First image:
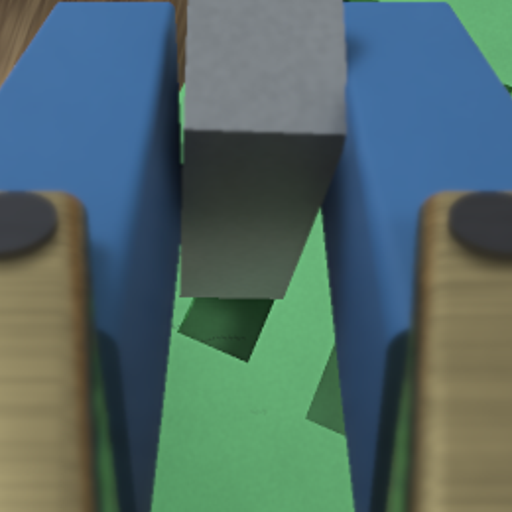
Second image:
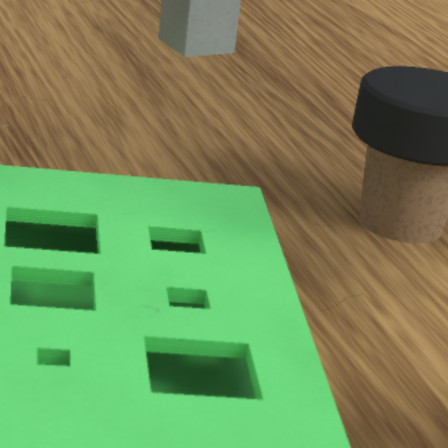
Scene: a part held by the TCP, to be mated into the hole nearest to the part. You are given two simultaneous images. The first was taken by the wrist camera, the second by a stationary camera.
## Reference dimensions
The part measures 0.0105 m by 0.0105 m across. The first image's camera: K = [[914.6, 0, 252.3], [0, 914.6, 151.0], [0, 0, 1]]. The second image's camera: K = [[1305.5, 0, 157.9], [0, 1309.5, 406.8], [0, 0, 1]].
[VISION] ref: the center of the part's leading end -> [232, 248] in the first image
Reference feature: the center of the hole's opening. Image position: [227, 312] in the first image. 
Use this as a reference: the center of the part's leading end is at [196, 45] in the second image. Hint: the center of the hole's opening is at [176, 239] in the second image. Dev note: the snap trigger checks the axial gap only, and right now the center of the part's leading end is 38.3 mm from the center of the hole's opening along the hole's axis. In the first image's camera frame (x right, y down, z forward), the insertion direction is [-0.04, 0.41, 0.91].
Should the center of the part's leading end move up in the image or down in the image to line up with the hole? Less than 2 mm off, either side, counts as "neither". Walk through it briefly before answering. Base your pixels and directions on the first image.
Tip at [232, 248], hole at [227, 312]
Gap along the axis ≈ 38.3 mm
Pushed straight in, it lands at [227, 333]
Its miss has a component of 20.6 px down in the image
Scale that way ≈ 6.94 px/mm
Offset = 20.6 / 6.94 = 3.0 mm
Answer: Up
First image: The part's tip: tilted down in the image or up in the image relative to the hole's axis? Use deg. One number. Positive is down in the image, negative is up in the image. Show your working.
Tip at [232, 248]
30 mm back along its center line: [255, 118]
If it were straight, that would be at [239, 120]
The difference has a component of 2.6 px up in the image
At about 12.14 px/mm, that's 2.6 / 12.14 = 0.2 mm
Its rear end leans asin(0.2 / 30) = 0° that way
Answer: 0
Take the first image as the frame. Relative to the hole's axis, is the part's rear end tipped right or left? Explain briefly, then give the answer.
Tip at [232, 248]
30 mm back along its center line: [255, 118]
If it were straight, that would be at [239, 120]
The difference has a component of 16.1 px right
At about 13.53 px/mm, that's 16.1 / 13.53 = 1.2 mm
Its rear end leans asin(1.2 / 30) = 2° that way, so its tip points left
Answer: Right
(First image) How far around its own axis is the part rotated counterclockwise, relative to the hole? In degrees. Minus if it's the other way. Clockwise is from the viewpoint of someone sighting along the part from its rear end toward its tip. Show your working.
Across its tip, its midline runs from [181, 247] to [282, 249]
Matched to the hole, that would run from [185, 228] to [278, 268]
So it's rolled about 23° counterclockwise
Answer: +23
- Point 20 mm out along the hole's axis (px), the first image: [230, 272]
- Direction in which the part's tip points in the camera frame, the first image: [-0.08, 0.42, 0.91]
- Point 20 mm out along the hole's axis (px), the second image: [190, 144]
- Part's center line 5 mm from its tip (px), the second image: [198, 18]
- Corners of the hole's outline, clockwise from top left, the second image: [148, 226], [200, 230], [206, 253], [151, 249]
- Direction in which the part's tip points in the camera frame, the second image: [-0.09, 0.83, 0.55]
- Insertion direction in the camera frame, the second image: [-0.12, 0.84, 0.53]
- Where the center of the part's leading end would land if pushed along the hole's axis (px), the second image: [170, 233]
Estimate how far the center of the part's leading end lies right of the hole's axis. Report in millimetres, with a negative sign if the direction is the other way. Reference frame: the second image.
-1.5
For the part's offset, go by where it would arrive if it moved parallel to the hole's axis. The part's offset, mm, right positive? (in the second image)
-1.5 mm
